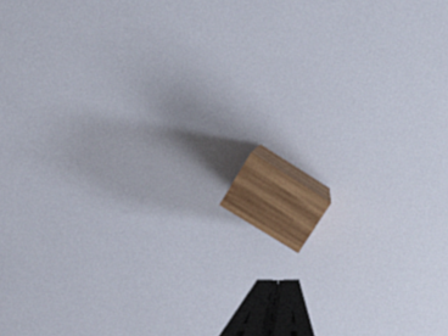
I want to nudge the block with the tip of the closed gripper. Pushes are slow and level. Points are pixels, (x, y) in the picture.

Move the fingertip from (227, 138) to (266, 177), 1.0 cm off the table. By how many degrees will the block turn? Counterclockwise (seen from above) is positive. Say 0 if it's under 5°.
0
